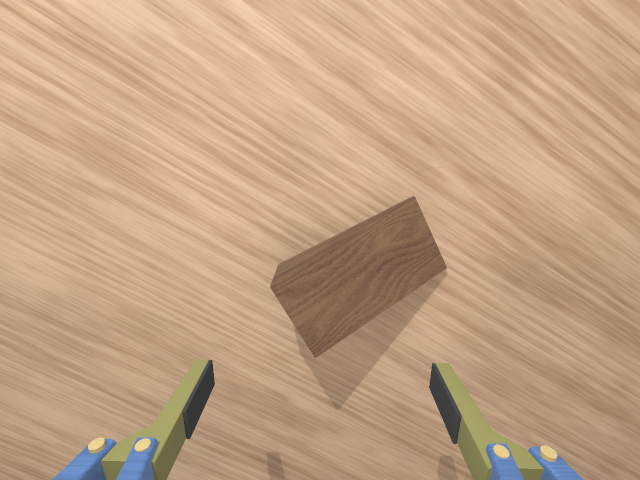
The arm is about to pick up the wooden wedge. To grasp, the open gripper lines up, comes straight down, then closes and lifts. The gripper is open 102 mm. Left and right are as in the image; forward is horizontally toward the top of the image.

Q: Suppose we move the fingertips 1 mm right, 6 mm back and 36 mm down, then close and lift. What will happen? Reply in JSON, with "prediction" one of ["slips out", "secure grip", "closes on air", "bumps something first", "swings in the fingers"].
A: {"prediction": "slips out"}

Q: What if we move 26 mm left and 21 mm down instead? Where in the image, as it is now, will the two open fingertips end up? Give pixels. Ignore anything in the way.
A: [178, 344] and [369, 347]

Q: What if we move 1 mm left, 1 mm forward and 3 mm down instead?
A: [214, 365] and [426, 368]

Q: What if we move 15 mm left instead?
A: [181, 371] and [397, 374]

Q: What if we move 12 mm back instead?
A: [216, 392] and [427, 395]

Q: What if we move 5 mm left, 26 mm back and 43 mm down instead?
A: [233, 359] and [395, 361]

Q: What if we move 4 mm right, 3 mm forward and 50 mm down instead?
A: [247, 313] and [412, 315]

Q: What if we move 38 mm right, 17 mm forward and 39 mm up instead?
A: [281, 410] and [585, 415]

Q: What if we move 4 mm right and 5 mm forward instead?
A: [221, 363] and [440, 366]
